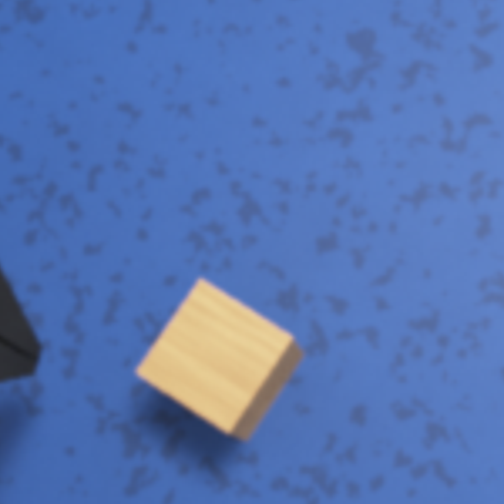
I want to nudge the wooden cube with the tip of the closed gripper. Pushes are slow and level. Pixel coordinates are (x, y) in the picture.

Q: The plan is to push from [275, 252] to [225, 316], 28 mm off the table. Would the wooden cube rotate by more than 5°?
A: Yes.
